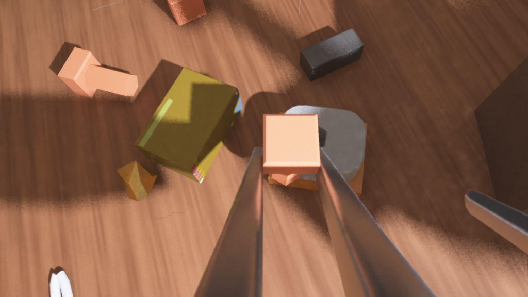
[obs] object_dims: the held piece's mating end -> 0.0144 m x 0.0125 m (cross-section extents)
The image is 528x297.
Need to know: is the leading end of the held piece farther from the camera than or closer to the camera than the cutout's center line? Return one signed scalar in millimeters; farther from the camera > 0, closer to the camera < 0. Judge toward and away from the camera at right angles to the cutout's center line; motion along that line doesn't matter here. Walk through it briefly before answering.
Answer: Lower end at (285, 170), cutout at (311, 136)
Gap along the axis ≈ 2.4 mm
Pushed straight in, it lands at (285, 172)
Its miss has a component of 37.3 px closer to the camera
Scale that way ≈ 1.95 px/mm
Offset = 37.3 / 1.95 = 19.1 mm
So: -19.1
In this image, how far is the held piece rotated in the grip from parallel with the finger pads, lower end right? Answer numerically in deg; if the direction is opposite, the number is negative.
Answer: 0
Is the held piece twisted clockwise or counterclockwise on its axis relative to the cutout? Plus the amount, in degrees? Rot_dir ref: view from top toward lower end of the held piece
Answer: 10° counterclockwise
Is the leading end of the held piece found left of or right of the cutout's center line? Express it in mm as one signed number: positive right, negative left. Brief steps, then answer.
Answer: Lower end at (285, 170), cutout at (311, 136)
Gap along the axis ≈ 2.4 mm
Pushed straight in, it lands at (285, 172)
Its miss has a component of 24.2 px left
Scale that way ≈ 2.11 px/mm
Offset = 24.2 / 2.11 = 11.5 mm
So: -11.5
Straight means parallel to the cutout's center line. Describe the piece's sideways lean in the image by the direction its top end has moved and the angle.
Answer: Right, 4°
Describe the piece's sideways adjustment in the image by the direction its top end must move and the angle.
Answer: Left, 4°
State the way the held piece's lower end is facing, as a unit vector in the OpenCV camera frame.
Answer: [0.00, 0.36, 0.93]
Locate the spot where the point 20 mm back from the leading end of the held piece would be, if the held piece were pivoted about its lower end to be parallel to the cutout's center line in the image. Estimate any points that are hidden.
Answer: (284, 154)
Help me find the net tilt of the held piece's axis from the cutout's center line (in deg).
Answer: 4
